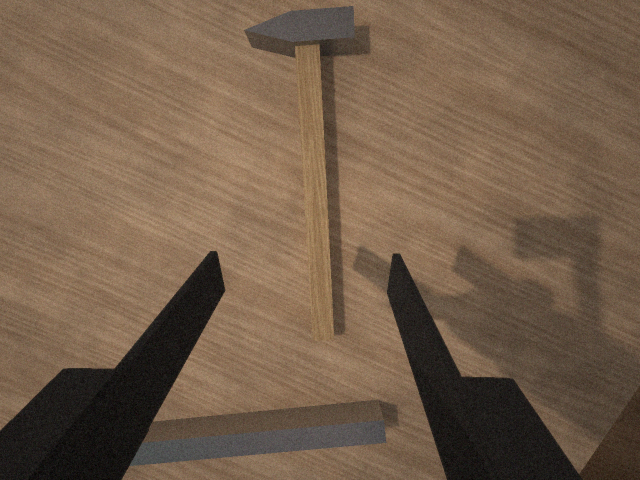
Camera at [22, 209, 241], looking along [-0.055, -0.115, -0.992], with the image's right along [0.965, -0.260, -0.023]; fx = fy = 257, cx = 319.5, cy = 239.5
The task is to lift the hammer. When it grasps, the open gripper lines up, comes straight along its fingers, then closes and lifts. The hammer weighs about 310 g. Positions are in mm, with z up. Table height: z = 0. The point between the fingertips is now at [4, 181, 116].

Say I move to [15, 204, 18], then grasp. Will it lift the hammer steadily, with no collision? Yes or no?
No

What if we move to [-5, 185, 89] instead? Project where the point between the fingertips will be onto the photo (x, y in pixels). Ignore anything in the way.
[293, 259]

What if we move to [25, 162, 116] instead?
[357, 298]
